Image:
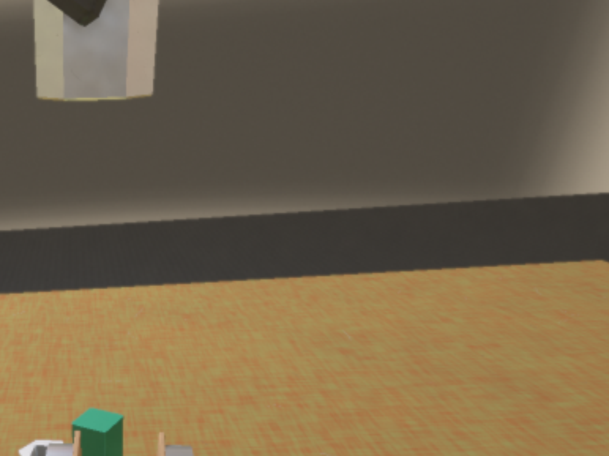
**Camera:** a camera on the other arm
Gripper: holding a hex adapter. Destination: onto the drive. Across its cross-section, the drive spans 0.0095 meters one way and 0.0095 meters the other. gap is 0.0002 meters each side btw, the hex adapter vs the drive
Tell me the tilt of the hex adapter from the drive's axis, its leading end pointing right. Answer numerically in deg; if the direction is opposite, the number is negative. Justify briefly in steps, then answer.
Leading end at (94,97)
10 mm back along its center line: (95,23)
If it were straight, that would be at (92,24)
The difference has a component of 2.5 px right
At about 6.1 px/mm, that's 2.5 / 6.1 = 0.4 mm
Its rear end leans asin(0.4 / 10) = 2° that way, so its leading end points left
Answer: -2
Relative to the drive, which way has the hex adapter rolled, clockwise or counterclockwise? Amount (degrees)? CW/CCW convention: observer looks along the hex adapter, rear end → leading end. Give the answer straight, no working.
Counterclockwise, 1°
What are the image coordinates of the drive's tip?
(97,419)
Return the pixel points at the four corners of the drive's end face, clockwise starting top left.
(70,423), (90,407), (124,415), (105,432)
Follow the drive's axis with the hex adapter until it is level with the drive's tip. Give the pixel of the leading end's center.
(100,420)
